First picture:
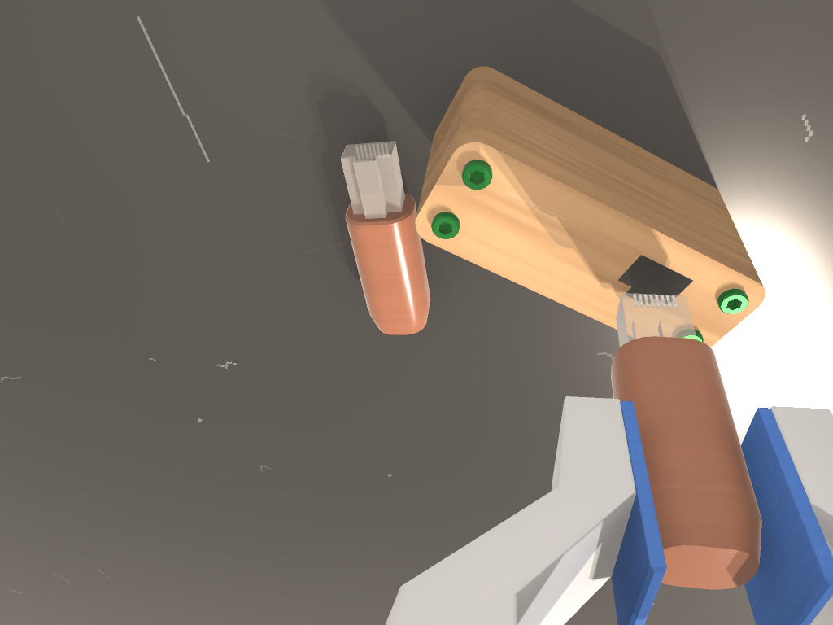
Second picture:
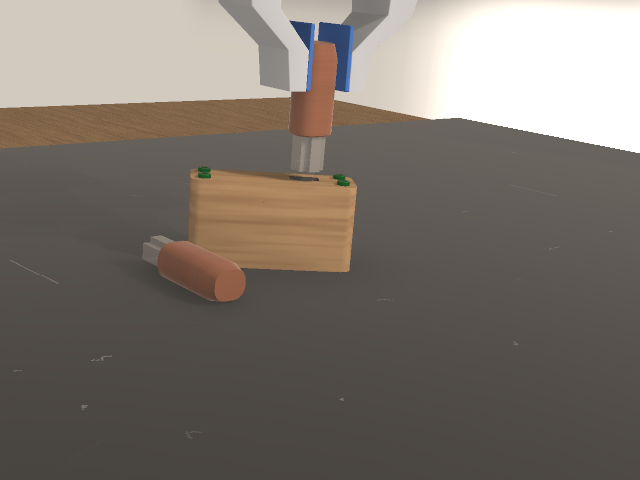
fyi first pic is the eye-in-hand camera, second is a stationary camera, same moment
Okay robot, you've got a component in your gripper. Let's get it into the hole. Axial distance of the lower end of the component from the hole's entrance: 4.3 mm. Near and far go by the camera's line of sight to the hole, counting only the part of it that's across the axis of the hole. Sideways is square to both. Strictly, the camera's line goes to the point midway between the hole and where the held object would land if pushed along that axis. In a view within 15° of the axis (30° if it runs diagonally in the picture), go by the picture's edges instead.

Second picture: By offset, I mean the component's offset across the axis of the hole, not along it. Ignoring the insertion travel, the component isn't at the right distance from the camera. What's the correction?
Move it farther from the camera.

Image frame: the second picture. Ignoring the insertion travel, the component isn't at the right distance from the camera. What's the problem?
It's too close to the camera.

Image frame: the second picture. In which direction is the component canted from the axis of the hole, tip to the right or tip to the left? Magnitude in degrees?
0 degrees

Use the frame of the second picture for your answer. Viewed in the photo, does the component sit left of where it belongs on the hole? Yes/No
No

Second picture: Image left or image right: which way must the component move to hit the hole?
Image left

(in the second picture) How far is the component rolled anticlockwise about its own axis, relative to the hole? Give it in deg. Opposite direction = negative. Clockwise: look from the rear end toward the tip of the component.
28

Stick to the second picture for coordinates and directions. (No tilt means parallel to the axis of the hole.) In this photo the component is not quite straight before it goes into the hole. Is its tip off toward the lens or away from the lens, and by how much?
Away from the lens, 2°

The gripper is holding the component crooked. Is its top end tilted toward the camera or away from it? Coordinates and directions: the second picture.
toward
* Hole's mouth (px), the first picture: (655, 280)
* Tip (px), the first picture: (649, 306)
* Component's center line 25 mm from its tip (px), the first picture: (670, 409)
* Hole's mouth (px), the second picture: (304, 178)
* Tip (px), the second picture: (306, 169)
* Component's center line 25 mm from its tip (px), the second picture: (311, 109)
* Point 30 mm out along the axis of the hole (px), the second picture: (309, 106)
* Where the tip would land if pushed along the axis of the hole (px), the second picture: (305, 180)
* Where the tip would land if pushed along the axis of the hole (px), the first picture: (646, 292)

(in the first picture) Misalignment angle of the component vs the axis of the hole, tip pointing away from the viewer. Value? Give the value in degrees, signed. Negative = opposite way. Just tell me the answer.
-1

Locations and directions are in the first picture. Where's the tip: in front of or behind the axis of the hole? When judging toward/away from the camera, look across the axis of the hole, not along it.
Behind

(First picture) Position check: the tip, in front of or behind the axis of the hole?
Behind
